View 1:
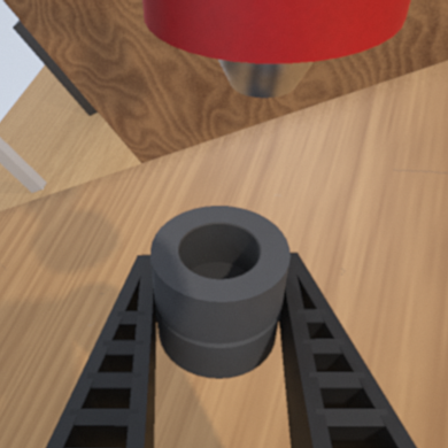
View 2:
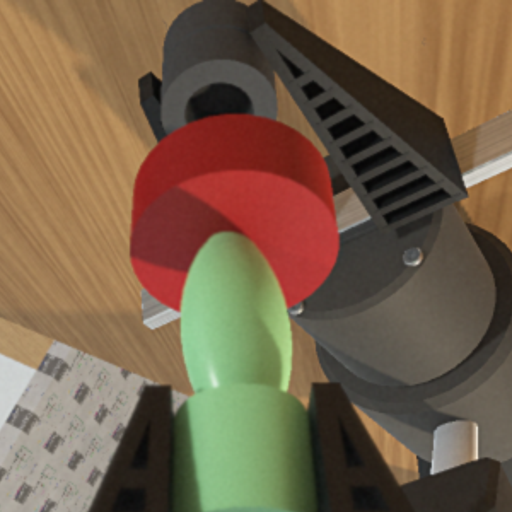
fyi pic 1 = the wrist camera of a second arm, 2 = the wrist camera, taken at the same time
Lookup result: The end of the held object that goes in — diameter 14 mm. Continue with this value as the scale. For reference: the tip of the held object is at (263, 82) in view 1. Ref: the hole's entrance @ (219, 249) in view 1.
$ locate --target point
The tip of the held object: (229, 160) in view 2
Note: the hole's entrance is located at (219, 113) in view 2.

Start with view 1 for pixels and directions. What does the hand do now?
Shift the held object 5.3 mm to the left and 7.9 mm nearer to the camera. Then push it straight in.
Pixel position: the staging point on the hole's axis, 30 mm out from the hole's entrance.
(225, 87)
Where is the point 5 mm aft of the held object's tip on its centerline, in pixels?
(266, 48)
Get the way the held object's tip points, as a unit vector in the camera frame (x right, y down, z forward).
[0.05, 0.69, 0.72]
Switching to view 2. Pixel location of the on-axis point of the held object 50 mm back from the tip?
(238, 387)
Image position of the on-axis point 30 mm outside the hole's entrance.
(222, 212)
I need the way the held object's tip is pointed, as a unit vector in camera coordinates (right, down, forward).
[0.02, -0.83, 0.55]
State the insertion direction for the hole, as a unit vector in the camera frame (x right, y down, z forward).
[0.02, -0.83, 0.55]
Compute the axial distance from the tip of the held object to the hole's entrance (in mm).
27.0 mm
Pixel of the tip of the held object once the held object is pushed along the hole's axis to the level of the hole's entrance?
(225, 72)
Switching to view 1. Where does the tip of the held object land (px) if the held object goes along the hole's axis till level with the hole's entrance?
(250, 221)
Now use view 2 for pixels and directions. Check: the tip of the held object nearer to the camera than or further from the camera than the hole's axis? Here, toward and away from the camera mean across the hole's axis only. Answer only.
nearer
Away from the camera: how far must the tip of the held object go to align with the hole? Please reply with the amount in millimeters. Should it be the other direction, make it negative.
9.3
